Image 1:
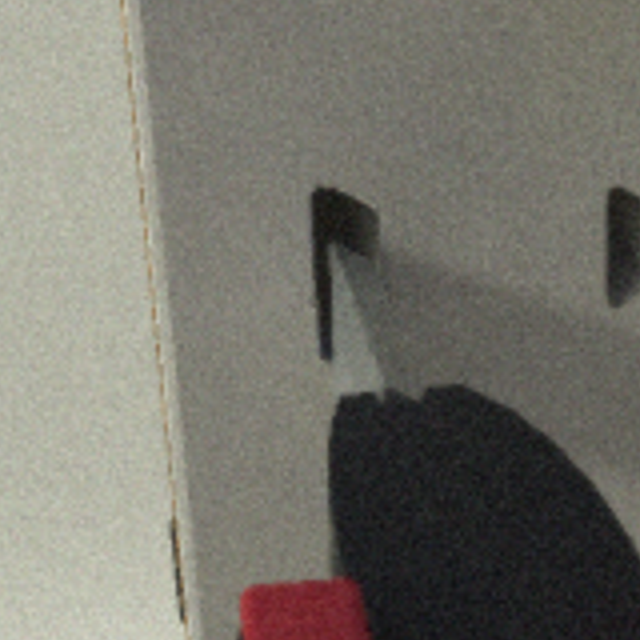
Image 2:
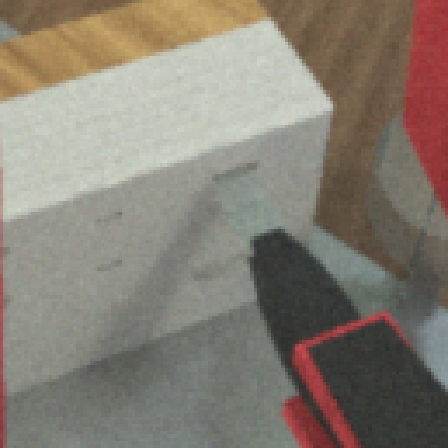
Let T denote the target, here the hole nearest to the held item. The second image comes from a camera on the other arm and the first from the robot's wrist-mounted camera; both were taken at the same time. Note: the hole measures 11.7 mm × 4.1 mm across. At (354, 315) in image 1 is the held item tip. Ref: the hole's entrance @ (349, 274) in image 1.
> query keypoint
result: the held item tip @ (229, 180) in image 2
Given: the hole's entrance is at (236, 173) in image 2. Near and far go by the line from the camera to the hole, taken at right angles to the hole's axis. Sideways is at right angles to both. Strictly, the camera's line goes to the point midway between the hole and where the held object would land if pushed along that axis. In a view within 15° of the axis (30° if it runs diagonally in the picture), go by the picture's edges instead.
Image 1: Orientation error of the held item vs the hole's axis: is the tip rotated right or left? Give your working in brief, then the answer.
Tip at (354, 315)
30 mm back along its center line: (447, 569)
If it were straight, that would be at (425, 566)
The difference has a component of 20.2 px right
At about 19.74 px/mm, that's 20.2 / 19.74 = 1.0 mm
Its rear end leans asin(1.0 / 30) = 2° that way, so its tip points left
Answer: Left
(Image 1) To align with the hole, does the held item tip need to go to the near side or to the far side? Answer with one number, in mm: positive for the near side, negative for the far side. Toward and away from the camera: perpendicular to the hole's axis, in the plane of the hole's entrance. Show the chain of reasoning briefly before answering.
Image 1: tip at (354, 315), hole at (349, 274)
Image 2: tip at (229, 180), hole at (236, 173)
Let g be the gap along the axis, d the offset away from image 1's camera, and s the offset to the right in image 1
s ≈ -0.4 mm
In image 1 it looks 2.5 mm out along the axis: 0.42 g + 0.91 d = 2.5
In image 2 it looks 0.4 mm out along the axis: 0.85 g - 0.11 d + 0.52 s = 0.4
Solving: g = 1.0 mm, d = 2.3 mm
Answer: 2.3
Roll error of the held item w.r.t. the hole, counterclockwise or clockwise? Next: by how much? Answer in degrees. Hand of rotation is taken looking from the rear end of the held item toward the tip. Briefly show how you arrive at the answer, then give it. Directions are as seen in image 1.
Across its tip, its midline runs from (332, 317) to (376, 313)
Matched to the hole, that would run from (332, 318) to (376, 313)
So it's rolled about 2° clockwise
Answer: Clockwise, 2°
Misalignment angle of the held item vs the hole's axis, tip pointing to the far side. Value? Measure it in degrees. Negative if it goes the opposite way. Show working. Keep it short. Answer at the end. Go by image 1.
If it were straight, the held item would be seen about 26° from end-on
It's seen about 27° from end-on
Its rear end leans 27 - 26 = 1° to the far side, so its tip points to the near side
Answer: -1
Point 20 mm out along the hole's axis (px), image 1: (393, 426)
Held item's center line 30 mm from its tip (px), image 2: (294, 294)
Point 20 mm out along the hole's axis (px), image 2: (280, 244)
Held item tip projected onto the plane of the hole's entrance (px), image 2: (227, 177)
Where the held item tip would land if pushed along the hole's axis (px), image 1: (352, 309)
